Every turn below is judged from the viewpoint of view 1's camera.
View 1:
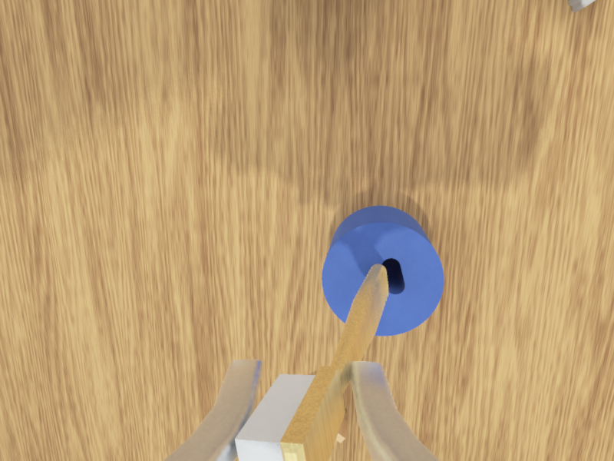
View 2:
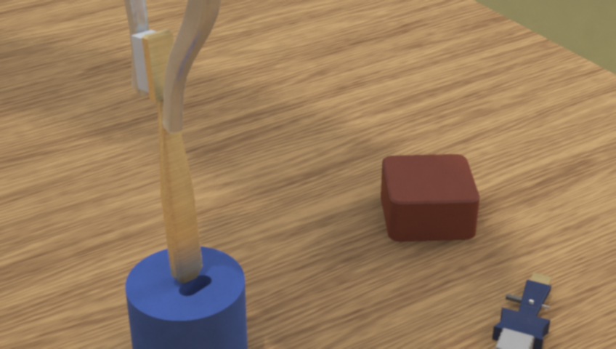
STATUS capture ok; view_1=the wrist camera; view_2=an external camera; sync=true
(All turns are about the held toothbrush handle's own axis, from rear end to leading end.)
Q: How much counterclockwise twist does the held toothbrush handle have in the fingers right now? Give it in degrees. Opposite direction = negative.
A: +10
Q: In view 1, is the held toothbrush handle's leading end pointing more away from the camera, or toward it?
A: Away
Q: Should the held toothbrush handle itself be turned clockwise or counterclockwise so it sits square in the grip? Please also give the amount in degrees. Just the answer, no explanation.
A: Clockwise, 10°
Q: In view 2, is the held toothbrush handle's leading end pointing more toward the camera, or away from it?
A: Away
